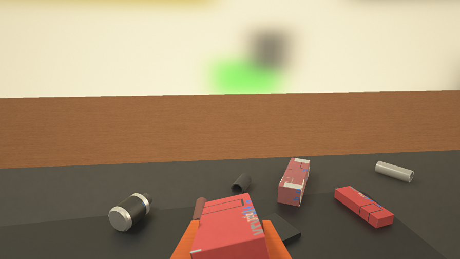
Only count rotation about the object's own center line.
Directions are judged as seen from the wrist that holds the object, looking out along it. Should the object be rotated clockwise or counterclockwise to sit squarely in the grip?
Clockwise

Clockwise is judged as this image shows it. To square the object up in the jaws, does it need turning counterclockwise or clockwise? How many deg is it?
Clockwise, 13°
